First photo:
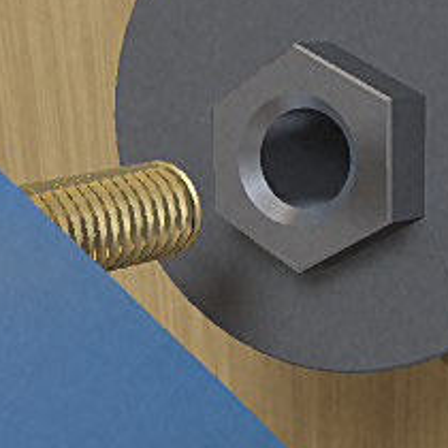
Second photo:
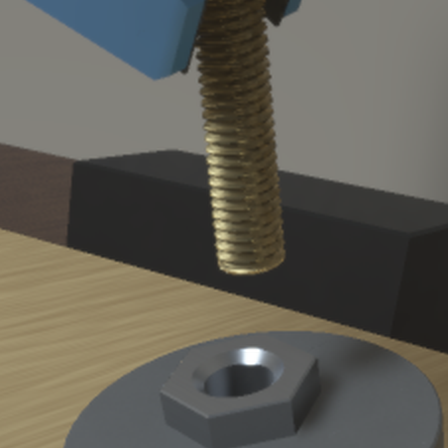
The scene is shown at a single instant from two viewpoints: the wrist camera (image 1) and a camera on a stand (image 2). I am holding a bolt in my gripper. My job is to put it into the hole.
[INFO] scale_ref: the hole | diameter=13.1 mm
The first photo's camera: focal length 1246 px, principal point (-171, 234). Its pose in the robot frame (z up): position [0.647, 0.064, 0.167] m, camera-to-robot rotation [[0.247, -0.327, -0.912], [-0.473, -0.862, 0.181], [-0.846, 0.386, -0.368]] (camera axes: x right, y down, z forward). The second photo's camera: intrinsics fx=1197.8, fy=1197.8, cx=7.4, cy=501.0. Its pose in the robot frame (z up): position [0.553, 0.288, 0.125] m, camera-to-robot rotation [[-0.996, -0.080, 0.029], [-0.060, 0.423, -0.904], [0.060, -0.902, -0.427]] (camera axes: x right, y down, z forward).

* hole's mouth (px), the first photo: (294, 159)
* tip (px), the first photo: (164, 208)
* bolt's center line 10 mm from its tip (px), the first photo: (107, 220)
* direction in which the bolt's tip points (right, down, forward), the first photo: [0.82, -0.15, 0.55]
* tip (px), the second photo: (251, 261)
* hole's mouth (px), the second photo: (237, 372)
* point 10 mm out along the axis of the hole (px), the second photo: (229, 325)
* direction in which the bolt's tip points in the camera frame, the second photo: [0.20, 0.82, 0.54]
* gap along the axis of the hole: 20.7 mm
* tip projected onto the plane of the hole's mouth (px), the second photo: (265, 361)
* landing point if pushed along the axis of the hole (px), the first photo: (268, 193)
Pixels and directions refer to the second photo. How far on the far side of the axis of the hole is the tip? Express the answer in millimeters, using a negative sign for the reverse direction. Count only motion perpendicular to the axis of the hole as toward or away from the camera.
2.3
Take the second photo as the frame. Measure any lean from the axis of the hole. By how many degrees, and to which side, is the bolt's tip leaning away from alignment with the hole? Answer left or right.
3 degrees, left
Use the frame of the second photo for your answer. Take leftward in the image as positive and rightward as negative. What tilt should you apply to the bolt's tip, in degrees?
-3°
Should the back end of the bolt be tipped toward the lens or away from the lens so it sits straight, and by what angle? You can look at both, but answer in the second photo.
Toward the lens, 2°
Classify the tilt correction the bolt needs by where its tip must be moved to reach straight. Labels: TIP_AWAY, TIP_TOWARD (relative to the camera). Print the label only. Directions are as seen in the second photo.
TIP_AWAY
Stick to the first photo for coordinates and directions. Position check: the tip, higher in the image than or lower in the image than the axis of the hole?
lower
